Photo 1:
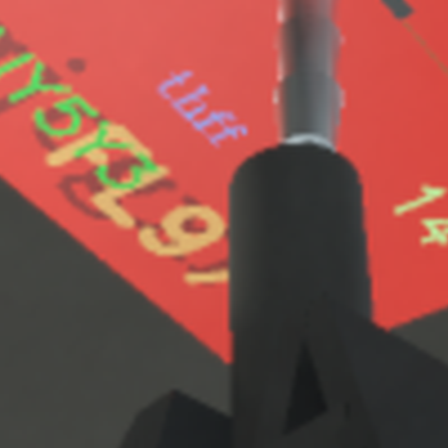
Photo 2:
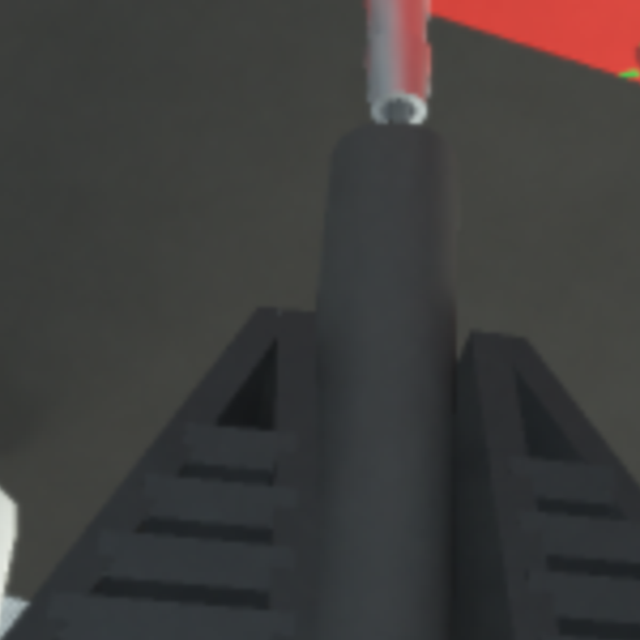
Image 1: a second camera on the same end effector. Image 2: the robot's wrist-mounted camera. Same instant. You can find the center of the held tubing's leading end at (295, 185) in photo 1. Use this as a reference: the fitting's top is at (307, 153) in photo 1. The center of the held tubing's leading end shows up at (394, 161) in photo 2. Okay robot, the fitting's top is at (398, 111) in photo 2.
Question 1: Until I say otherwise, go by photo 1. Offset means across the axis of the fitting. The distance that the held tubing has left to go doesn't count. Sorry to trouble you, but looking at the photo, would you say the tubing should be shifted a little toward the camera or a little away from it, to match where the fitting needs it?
away
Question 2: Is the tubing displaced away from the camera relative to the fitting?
No
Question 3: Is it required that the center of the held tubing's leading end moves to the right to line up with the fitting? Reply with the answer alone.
yes
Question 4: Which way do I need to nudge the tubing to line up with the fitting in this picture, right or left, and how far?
Right, 0.8 mm
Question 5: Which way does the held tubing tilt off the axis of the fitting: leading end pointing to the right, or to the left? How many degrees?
left, 2.8°
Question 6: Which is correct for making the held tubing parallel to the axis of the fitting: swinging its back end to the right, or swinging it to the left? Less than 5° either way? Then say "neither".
neither
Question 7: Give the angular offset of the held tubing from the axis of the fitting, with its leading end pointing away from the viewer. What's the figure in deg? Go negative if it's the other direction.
1.7
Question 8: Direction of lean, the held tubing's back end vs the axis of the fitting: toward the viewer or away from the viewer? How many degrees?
toward, 1.7°
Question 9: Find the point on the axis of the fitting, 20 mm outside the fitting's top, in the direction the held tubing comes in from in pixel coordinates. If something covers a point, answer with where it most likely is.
(305, 401)
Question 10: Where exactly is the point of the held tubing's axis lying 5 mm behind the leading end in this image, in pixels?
(298, 242)
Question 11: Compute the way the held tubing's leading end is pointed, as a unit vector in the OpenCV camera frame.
[-0.04, -0.66, 0.75]
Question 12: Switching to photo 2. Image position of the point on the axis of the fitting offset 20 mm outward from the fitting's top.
(402, 351)
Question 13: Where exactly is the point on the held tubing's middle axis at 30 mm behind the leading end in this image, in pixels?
(371, 572)
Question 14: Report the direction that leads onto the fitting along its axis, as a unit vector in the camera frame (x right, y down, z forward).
[0.00, -0.70, 0.72]
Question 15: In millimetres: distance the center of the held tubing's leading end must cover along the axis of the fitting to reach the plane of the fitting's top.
3.8 mm
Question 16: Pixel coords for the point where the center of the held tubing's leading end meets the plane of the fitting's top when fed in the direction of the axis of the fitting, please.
(394, 122)
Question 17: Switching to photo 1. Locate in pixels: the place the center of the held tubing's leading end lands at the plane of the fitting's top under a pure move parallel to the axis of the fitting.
(296, 144)
